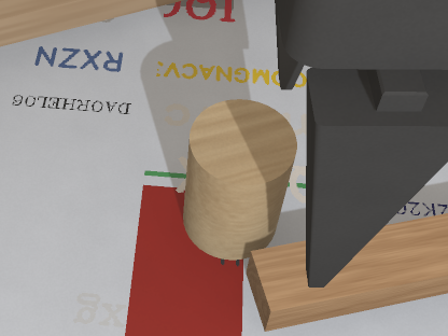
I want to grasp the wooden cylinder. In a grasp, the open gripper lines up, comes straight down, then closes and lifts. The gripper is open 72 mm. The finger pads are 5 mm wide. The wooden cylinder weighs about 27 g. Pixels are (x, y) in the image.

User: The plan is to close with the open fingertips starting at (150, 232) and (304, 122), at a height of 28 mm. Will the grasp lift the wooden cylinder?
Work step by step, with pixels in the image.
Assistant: Way in: clear.
The fingers overlap it by 20 mm from their tips.
Width at the pads: 34 mm
Once gripped, the pads press on it head-on.
Weight: about 27 g
Center of mass: (236, 182), 2 mm horizontally from the middle of where it's gripped
The pads can hold that.
Answer: Yes.
